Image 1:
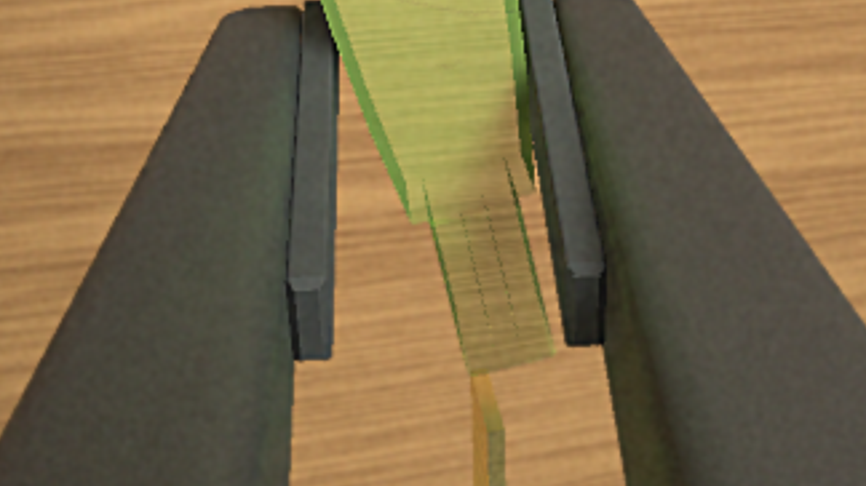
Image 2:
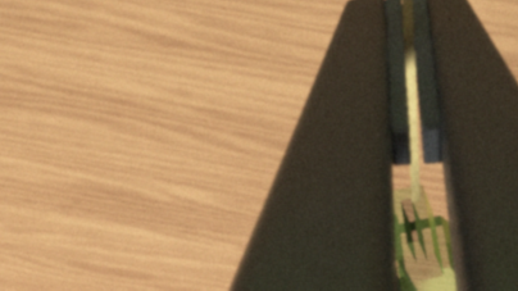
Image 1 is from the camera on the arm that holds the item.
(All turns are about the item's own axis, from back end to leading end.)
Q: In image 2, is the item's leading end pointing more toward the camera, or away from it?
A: Toward
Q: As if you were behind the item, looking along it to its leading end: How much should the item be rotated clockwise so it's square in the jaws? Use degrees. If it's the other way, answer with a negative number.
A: 2
